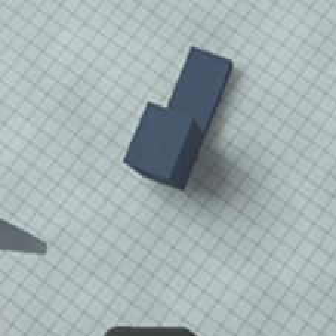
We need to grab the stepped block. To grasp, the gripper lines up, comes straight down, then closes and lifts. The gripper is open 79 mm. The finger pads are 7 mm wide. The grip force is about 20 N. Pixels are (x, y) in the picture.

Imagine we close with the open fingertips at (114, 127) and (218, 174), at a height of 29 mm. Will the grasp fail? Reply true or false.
false
